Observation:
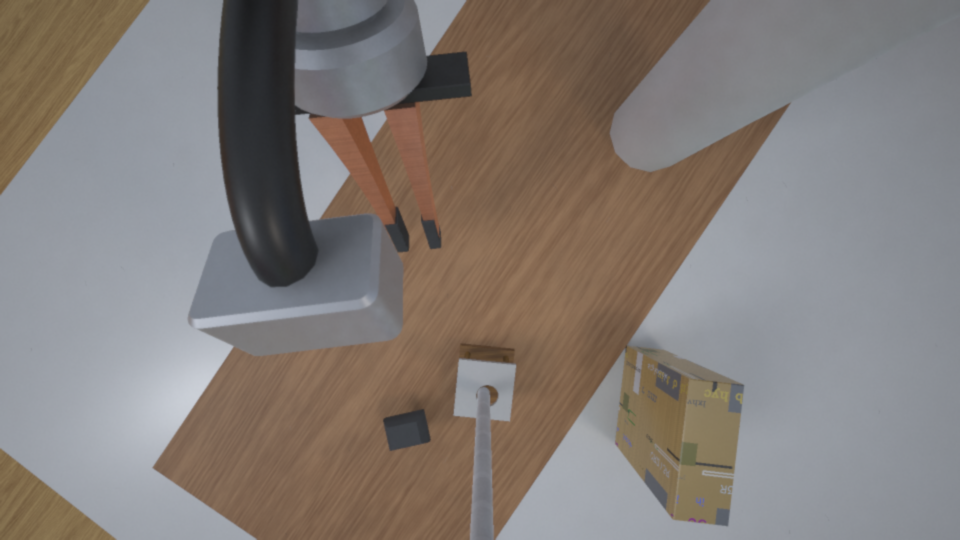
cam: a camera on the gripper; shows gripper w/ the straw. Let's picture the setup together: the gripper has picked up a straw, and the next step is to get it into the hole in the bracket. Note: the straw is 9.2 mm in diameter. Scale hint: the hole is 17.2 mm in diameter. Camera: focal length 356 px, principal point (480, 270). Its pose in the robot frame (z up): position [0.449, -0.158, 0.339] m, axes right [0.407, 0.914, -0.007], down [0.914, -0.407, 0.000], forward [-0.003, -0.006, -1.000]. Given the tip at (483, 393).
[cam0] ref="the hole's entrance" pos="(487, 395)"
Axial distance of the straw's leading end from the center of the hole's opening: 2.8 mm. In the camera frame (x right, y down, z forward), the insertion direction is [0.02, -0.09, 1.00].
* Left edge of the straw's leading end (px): (477, 393)
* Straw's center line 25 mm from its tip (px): (483, 408)
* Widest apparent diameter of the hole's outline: 23 px
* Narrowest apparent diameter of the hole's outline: 22 px
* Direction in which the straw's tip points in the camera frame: [0.02, -0.09, 1.00]
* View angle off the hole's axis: 24.5 degrees
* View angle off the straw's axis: 24.1 degrees
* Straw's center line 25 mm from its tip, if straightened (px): (483, 408)
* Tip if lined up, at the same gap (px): (487, 397)
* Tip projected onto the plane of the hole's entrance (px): (483, 391)
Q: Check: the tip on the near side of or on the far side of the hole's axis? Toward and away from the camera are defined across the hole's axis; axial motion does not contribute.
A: Near side
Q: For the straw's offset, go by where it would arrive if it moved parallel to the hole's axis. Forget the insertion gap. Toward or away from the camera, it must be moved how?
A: Away from the camera
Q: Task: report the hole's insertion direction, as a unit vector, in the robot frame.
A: [-0.08, 0.04, -1.00]
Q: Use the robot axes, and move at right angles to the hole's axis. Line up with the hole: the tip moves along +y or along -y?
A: +y
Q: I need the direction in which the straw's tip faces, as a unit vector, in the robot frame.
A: [-0.08, 0.04, -1.00]
